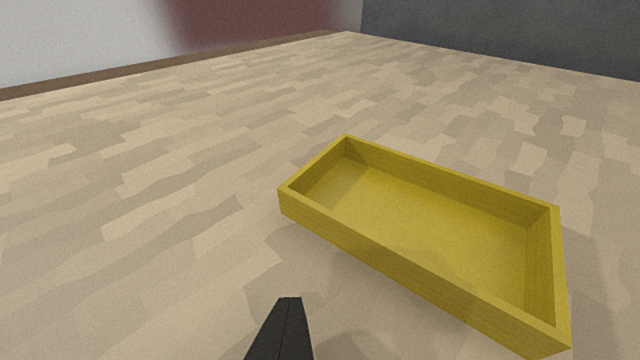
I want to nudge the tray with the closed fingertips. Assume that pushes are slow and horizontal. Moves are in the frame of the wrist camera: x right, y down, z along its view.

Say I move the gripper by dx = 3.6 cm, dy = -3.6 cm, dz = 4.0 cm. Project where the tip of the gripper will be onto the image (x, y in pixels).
[365, 206]

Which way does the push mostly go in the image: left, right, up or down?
up

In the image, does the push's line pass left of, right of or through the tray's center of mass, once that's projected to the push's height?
Left of it

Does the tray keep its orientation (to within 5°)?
No
